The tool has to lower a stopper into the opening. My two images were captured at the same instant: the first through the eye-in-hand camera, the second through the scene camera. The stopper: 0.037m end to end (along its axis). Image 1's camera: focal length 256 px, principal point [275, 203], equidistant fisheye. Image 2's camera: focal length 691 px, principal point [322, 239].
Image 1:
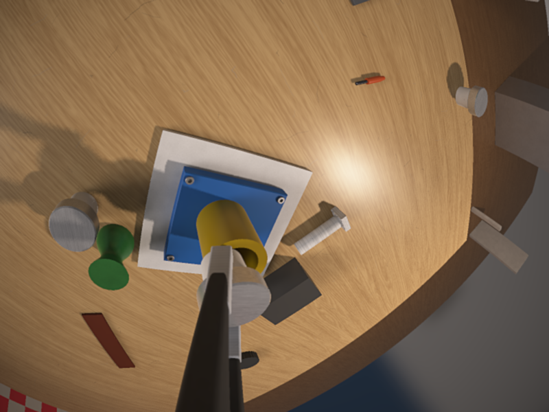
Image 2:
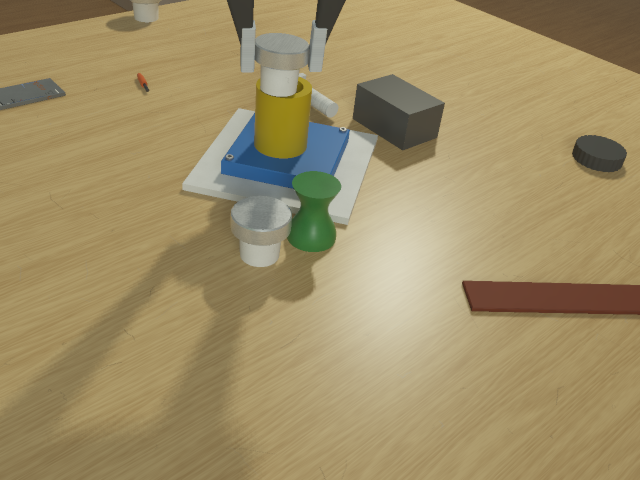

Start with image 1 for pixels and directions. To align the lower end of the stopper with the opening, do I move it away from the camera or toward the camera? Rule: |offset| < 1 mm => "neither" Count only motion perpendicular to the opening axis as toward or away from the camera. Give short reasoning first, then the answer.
Image 1: leading end at [221, 264], opening at [237, 264]
Image 2: leading end at [278, 88], opening at [284, 85]
Let g be the gap along the axis, d the offset away from image 1's camera, and s the offset to the right in image 1
s ≈ -10.0 mm
In image 1 it looks -4.0 mm out along the axis: 0.71 g + 0.71 d + 0.03 s = -4.0
In image 2 it looks -4.5 mm across the axis (right is positive): 0.96 d - 0.29 s = -4.5
Solving: g = 2.5 mm, d = -7.7 mm
=> away

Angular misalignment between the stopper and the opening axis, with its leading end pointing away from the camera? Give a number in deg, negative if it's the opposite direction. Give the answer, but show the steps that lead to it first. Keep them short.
If it were straight, the stopper would be seen about 44° from end-on
It's seen about 46° from end-on
Its rear end leans 46 - 44 = 2° away from the camera, so its leading end points toward the camera
=> -2

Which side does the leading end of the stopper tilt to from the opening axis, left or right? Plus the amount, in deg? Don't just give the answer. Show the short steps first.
Leading end at [221, 264]
30 mm back along its center line: [233, 298]
If it were straight, that would be at [232, 297]
The difference has a component of 1.0 px right
At about 1.69 px/mm, that's 1.0 / 1.69 = 0.6 mm
Its rear end leans asin(0.6 / 30) = 1° that way, so its leading end points left
=> left, 1°
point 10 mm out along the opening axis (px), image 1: [240, 274]
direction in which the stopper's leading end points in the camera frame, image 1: [-0.38, -0.50, 0.78]
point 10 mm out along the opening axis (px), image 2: [285, 73]
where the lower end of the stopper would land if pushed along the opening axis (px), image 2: [278, 91]
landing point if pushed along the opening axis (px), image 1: [220, 261]
